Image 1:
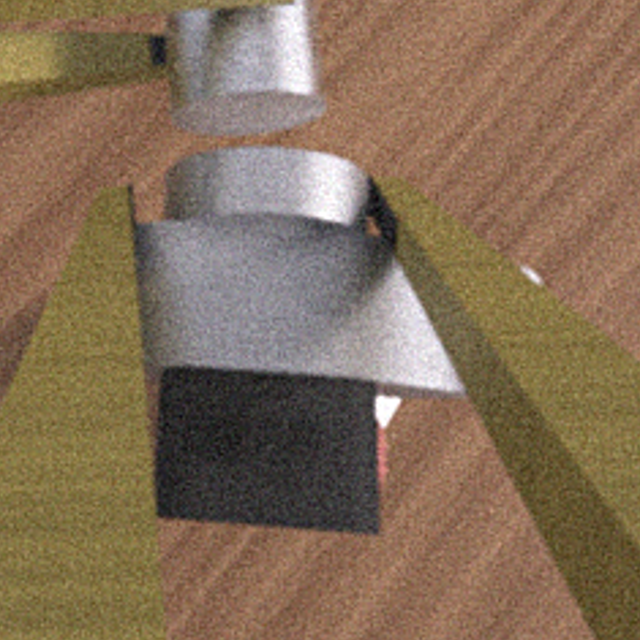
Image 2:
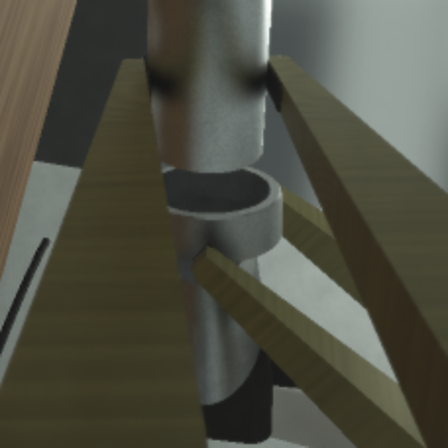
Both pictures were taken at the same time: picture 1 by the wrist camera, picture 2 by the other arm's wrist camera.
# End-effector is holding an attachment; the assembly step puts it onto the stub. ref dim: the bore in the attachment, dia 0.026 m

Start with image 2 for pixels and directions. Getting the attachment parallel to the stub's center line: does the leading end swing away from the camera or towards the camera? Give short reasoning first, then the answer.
Leading end at x=208, y=187
30 mm back along its center line: x=213, y=314
If it were straight, that would be at x=204, y=304
The difference has a component of 10.5 px towards the camera
At about 2.96 px/mm, that's 10.5 / 2.96 = 3.5 mm
Its tail end leans asin(3.5 / 30) = 7° that way, so its leading end points away from the camera
Answer: towards
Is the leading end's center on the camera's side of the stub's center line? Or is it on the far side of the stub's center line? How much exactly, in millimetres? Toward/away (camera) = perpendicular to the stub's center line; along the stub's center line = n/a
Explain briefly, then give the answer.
Image 2: leading end at x=208, y=187, stub at x=203, y=144
Image 1: leading end at x=265, y=179, stub at x=247, y=114
Let g be the gap along the axis, d the offset away from image 2's camera, and s the offset to the right in image 2
s ≈ 1.4 mm
In image 2 it looks 9.0 mm out along the axis: 0.89 g - 0.45 d = 9.0
In image 1 it looks 1.7 mm across the axis (right is positive): 0.98 d + 0.21 s = 1.7
Solving: g = 10.8 mm, d = 1.4 mm
Answer: far side, 1.4 mm
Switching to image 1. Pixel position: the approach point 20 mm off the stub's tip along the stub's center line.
x=259, y=240
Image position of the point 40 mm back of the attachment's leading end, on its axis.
x=260, y=453
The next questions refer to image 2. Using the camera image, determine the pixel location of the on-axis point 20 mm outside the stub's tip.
x=201, y=227
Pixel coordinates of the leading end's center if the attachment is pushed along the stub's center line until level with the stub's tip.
x=210, y=141
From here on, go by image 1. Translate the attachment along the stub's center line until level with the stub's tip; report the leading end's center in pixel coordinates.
x=258, y=111
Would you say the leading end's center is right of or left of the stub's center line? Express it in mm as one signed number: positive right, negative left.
1.7
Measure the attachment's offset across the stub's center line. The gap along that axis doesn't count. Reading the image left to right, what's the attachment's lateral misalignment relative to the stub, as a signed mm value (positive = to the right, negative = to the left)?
+1.7 mm
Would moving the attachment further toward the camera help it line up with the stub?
No
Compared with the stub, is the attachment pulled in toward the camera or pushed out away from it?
Pulled in
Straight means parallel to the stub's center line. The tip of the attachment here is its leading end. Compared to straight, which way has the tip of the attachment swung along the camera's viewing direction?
Away from the camera
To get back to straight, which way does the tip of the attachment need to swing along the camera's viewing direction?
Toward the camera
